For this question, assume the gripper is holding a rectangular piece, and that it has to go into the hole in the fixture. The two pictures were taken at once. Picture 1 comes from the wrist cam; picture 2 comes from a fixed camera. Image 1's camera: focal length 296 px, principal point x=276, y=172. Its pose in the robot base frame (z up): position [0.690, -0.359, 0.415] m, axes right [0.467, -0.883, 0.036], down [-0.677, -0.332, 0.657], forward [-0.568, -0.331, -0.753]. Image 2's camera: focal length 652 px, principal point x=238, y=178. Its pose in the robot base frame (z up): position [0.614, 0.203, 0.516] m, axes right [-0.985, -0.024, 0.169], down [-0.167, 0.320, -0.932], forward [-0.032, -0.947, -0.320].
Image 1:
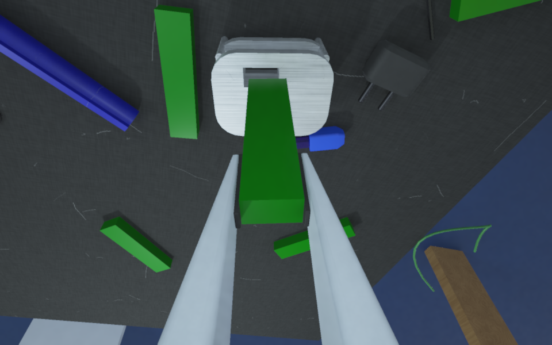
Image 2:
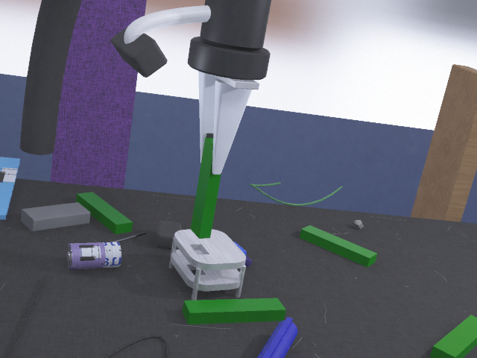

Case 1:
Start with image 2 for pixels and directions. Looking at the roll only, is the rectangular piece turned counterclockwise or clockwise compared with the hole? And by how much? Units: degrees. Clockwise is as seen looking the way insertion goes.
1 degree counterclockwise
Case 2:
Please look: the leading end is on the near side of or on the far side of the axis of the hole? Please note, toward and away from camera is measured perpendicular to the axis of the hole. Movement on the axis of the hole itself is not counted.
Far side
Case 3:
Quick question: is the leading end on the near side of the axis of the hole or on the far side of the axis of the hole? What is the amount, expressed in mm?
3.4 mm to the far side
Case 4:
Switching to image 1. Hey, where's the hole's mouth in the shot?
x=261, y=77
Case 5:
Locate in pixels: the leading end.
x=267, y=88
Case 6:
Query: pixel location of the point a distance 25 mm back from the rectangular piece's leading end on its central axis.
x=268, y=109
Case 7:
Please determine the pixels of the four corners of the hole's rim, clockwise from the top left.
x=242, y=67, x=279, y=67, x=278, y=87, x=243, y=87
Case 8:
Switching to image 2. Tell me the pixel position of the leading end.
x=200, y=233
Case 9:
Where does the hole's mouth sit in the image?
x=199, y=249
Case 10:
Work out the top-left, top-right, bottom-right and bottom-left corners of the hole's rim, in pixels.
x=189, y=244, x=201, y=244, x=209, y=254, x=197, y=254
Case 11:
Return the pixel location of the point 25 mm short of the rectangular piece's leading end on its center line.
x=204, y=210
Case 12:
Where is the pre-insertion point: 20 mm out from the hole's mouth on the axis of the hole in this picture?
x=202, y=231
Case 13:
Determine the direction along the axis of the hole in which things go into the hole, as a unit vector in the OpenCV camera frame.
[-0.17, 0.93, 0.32]
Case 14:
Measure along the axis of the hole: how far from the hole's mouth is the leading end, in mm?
15.5 mm
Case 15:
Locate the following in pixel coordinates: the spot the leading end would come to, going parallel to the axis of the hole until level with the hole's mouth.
x=197, y=247
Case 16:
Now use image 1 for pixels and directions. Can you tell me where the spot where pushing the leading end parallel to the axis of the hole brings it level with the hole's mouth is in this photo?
x=267, y=77
